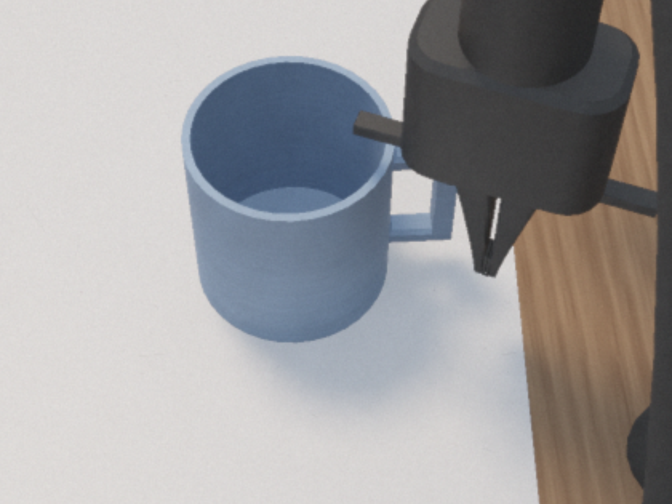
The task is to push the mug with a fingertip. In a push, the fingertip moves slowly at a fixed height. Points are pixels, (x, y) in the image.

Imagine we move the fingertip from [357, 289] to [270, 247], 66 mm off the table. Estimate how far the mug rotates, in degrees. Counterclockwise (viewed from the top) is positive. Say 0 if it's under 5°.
-23
